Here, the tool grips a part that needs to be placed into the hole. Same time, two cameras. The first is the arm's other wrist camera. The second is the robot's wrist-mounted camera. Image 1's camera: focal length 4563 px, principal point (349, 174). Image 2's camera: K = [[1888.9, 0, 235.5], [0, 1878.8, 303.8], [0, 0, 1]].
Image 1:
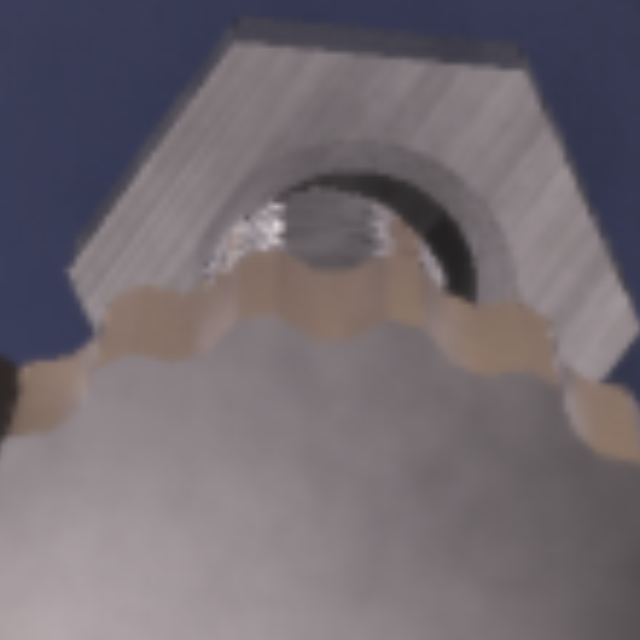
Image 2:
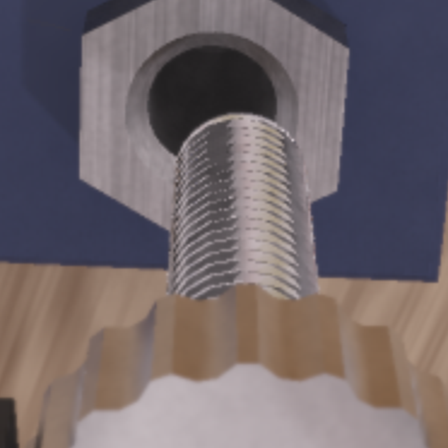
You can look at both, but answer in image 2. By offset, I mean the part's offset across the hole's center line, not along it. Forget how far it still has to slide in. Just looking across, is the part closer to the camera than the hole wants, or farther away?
farther away
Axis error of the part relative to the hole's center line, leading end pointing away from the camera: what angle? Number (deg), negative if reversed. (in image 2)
-0.4
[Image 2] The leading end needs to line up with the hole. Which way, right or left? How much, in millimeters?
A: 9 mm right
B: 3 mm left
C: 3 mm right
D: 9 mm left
B
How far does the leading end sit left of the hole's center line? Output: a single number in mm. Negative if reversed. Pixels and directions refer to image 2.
-3
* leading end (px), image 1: (322, 308)
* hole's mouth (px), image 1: (354, 300)
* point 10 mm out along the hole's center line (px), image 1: (354, 349)
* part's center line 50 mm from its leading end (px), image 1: (315, 620)
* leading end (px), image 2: (239, 172)
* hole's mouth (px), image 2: (212, 114)
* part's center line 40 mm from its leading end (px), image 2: (244, 390)
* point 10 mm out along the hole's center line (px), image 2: (211, 153)
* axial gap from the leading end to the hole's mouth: 11 mm
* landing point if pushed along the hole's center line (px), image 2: (239, 126)
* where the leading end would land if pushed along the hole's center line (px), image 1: (324, 254)
